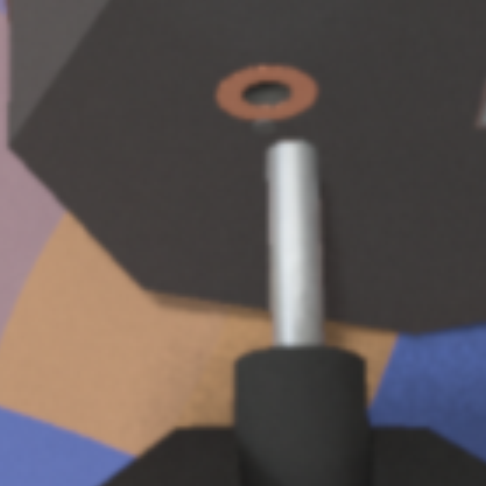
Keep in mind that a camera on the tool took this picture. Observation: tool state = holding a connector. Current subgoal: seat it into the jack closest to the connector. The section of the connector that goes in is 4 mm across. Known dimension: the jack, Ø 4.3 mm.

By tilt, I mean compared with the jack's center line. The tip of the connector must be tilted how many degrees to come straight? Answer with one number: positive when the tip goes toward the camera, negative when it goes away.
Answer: -7°

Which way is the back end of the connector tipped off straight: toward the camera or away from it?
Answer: The back end is tipped away from the camera.

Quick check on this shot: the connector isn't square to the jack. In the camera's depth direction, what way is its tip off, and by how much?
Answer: Toward the camera, 7°

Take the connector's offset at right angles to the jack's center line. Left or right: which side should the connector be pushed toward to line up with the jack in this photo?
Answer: left

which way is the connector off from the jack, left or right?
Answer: right

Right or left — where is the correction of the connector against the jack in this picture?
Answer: Left

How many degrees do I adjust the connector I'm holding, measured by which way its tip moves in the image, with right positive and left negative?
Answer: -2°
